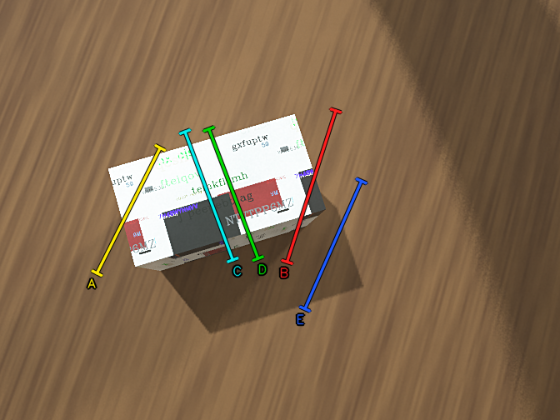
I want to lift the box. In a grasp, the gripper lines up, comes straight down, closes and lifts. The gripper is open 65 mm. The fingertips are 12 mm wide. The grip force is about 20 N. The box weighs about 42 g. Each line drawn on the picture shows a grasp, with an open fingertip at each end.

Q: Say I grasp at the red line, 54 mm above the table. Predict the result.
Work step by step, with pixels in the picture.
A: Open fingertips: (287, 261) and (335, 110)
Way in: clear.
Between the pads: nothing. They close 5 mm short of it.
Answer: The fingers miss it, and close on air.
